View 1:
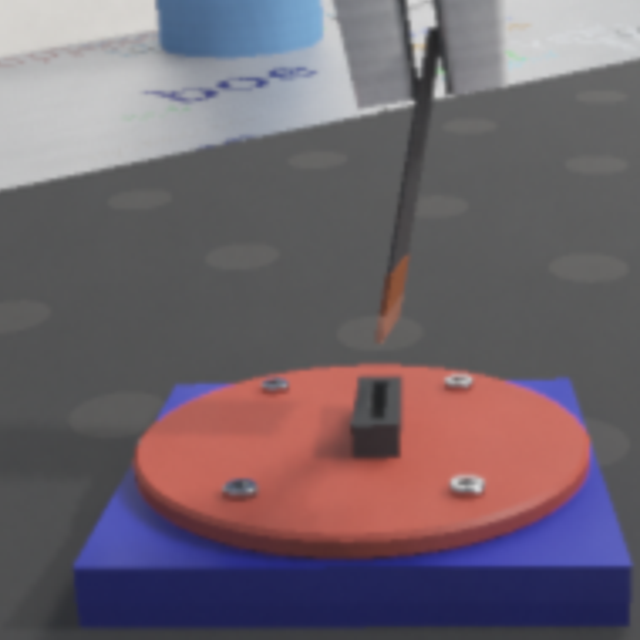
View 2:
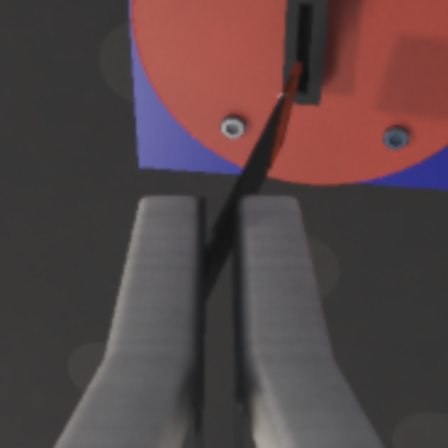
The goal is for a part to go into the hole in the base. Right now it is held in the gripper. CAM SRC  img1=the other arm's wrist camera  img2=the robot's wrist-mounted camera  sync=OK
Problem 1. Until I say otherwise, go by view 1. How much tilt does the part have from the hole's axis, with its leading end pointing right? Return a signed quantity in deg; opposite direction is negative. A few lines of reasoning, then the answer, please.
Leading end at (387, 328)
30 mm back along its center line: (420, 127)
If it were straight, that would be at (381, 124)
The difference has a component of 38.5 px right
At about 7.12 px/mm, that's 38.5 / 7.12 = 5.4 mm
Its back end leans asin(5.4 / 30) = 10° that way, so its leading end points left
Answer: -10
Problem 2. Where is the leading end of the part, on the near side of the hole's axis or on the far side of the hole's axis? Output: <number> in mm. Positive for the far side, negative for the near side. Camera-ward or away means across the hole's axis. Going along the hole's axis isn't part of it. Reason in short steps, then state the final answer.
View 1: leading end at (387, 328), hole at (377, 399)
View 2: leading end at (290, 103), hole at (304, 50)
Let g be the gap along the axis, d the offset away from view 1's camera, and s the offset to the right in view 1
s ≈ 1.7 mm
In view 1 it looks 10.2 mm out along the axis: 0.94 g + 0.34 d = 10.2
In view 2 it looks 8.5 mm out along the axis: 0.47 g + 0.88 d + 0.08 s = 8.5
Solving: g = 9.2 mm, d = 4.6 mm
Answer: 4.6
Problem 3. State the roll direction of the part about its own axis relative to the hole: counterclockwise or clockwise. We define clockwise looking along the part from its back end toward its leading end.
clockwise
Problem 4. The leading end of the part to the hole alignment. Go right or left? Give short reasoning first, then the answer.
Leading end at (387, 328), hole at (377, 399)
Gap along the axis ≈ 9.2 mm
Pushed straight in, it lands at (388, 388)
Its miss has a component of 11.5 px right
Scale that way ≈ 6.8 px/mm
Offset = 11.5 / 6.8 = 1.7 mm
Answer: left
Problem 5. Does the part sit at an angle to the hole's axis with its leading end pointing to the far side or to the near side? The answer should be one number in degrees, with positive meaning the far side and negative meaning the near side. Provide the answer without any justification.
0
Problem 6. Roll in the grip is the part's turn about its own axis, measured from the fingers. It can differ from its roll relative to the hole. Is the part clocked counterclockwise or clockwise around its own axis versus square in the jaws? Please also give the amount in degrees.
clockwise, 9°
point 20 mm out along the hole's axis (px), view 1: (373, 265)
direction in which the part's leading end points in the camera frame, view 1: [-0.15, 0.95, 0.27]
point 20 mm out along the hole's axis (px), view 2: (296, 113)
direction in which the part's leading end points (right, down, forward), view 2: [0.29, -0.58, 0.76]
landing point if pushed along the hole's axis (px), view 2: (293, 74)
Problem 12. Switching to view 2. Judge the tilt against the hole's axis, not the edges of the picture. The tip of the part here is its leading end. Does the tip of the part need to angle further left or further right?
Further left
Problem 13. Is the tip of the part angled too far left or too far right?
Too far right
